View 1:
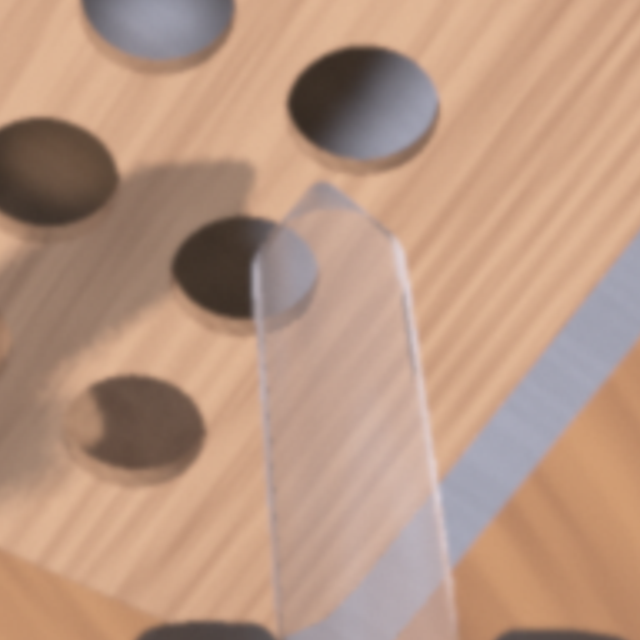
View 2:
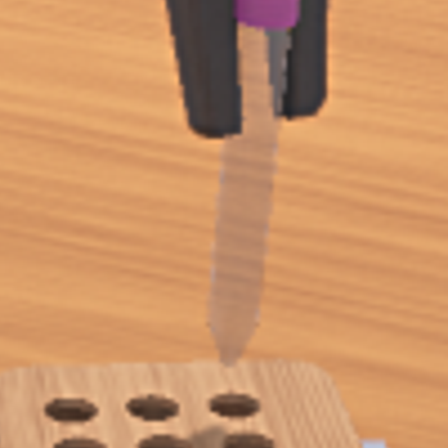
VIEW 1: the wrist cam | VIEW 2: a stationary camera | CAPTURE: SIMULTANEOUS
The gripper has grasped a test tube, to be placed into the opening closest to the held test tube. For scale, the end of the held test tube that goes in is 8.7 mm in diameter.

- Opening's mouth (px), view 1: (362, 111)
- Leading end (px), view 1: (322, 197)
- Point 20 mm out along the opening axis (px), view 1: (372, 304)
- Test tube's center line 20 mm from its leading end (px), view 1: (343, 406)
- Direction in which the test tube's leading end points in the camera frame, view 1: [-0.04, -0.53, 0.84]
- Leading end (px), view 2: (228, 365)
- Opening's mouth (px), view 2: (234, 405)
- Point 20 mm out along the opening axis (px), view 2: (242, 295)
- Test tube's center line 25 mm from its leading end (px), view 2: (242, 219)
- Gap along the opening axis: 8.4 mm
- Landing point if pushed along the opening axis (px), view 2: (225, 410)
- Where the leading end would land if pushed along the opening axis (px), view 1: (319, 120)

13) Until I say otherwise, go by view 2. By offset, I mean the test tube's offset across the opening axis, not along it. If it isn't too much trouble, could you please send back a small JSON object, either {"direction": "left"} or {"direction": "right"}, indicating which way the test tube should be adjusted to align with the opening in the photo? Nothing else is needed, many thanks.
{"direction": "right"}

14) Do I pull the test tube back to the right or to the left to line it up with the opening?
right

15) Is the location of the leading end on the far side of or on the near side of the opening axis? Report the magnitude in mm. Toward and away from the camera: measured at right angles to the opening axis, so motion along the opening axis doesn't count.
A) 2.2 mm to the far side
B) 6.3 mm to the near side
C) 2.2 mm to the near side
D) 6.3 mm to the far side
C

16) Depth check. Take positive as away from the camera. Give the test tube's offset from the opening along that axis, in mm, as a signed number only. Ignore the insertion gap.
-2.2

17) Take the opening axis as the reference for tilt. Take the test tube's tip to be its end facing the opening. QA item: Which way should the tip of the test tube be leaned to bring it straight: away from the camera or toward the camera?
The tip should be leaned 2° away from the camera.

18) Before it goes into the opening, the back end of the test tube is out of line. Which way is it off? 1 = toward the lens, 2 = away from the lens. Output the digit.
2

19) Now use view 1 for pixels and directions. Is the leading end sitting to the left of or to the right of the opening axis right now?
Left

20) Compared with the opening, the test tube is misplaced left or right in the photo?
Left
